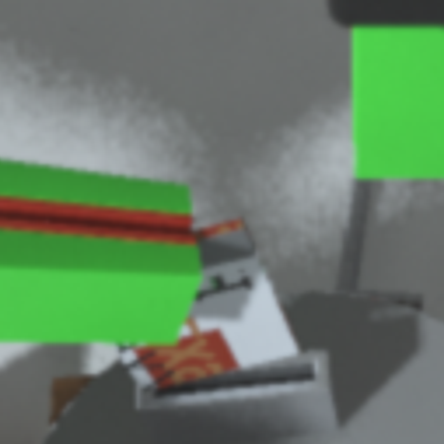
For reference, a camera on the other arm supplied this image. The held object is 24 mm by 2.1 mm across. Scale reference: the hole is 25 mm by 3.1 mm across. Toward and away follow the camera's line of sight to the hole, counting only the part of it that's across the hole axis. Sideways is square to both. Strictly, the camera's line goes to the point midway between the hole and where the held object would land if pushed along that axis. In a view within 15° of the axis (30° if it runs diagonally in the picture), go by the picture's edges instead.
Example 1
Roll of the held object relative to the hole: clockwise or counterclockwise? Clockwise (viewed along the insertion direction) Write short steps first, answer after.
Across its leading end, its midline runs from (144, 385) to (298, 348)
Matched to the hole, that would run from (143, 379) to (299, 355)
So it's rolled about 6° counterclockwise
So: Counterclockwise

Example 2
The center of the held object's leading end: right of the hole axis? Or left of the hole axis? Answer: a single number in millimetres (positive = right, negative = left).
-1.2
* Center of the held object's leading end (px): (221, 367)
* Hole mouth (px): (233, 378)
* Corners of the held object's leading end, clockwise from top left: (143, 380), (297, 342), (299, 354), (144, 391)
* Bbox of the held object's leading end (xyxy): [143, 342, 299, 391]
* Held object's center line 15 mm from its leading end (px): (192, 315)
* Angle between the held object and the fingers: 60°
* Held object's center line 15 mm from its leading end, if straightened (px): (201, 312)
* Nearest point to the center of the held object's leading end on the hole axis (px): (230, 371)
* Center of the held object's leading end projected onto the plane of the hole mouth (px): (223, 374)
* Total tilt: 5°
